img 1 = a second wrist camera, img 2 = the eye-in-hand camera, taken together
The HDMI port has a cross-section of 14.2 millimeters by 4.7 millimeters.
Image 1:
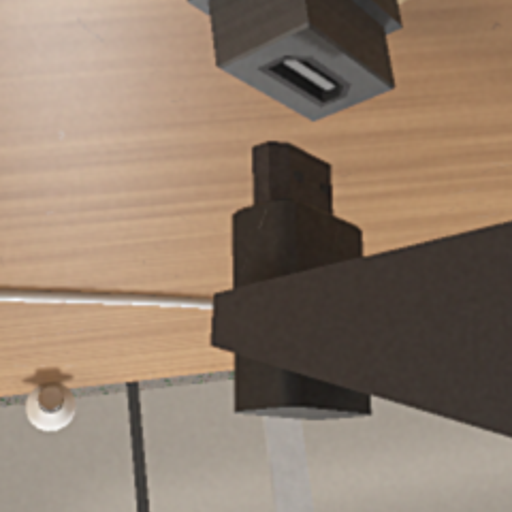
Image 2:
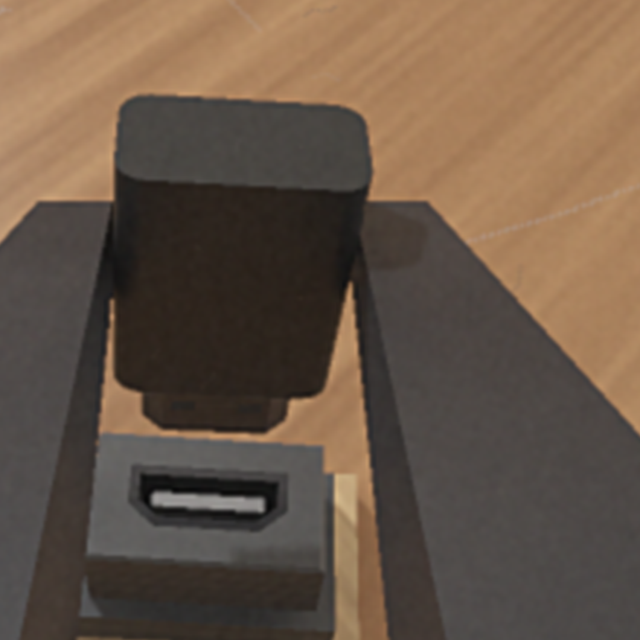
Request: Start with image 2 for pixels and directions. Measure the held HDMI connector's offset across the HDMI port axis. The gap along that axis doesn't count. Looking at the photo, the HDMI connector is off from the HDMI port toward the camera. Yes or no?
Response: No

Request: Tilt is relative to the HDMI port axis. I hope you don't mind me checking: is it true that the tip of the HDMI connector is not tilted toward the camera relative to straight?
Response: No

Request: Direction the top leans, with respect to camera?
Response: Away from the camera.

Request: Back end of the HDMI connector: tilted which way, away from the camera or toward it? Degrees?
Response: Away from the camera, 6°

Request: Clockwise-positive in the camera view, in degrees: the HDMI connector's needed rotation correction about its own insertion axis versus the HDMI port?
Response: 3°

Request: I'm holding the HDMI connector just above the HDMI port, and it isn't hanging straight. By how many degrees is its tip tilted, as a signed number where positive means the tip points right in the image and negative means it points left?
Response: -3°
